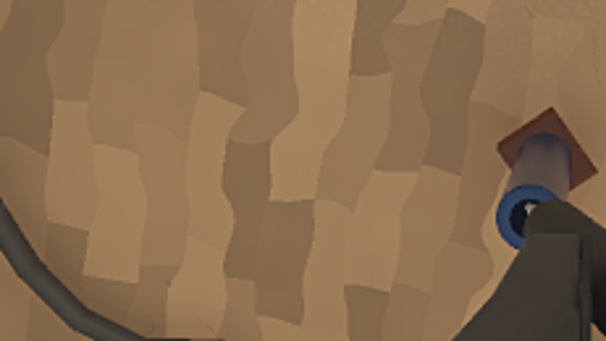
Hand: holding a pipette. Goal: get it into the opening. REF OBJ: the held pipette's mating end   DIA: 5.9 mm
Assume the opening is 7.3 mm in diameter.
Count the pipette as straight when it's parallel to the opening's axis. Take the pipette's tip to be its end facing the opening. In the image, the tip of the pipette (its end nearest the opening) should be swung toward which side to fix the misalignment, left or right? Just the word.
right
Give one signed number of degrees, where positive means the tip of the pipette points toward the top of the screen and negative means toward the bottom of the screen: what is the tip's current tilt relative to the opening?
-4
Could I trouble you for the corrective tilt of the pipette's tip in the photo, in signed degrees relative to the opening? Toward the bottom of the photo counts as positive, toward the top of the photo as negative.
-4°
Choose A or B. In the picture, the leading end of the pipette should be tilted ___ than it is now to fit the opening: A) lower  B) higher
B
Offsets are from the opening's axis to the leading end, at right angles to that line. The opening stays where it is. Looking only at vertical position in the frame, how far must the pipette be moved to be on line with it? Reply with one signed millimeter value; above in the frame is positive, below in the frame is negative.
-3 mm
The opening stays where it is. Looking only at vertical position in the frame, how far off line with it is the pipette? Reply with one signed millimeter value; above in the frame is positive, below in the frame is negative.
+3 mm
